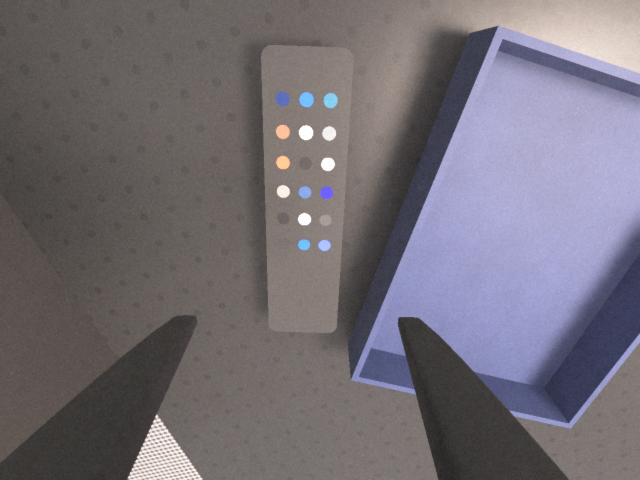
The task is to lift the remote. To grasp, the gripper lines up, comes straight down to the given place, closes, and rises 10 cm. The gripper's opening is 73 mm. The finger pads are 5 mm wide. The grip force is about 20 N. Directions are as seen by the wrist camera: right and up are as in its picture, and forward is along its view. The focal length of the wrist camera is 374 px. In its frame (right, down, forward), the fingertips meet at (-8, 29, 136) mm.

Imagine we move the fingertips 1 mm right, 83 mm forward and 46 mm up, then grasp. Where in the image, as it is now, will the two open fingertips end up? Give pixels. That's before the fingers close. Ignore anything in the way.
(244, 209) and (369, 210)

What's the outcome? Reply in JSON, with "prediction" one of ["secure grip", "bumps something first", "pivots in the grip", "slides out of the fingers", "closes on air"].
{"prediction": "secure grip"}

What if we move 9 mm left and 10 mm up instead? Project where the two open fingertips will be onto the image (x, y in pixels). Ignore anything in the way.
(172, 293) and (373, 294)

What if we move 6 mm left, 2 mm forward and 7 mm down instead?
(182, 336) and (380, 337)

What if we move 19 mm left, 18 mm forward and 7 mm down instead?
(164, 328) and (342, 329)

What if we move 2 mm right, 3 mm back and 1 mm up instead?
(199, 318) and (404, 320)
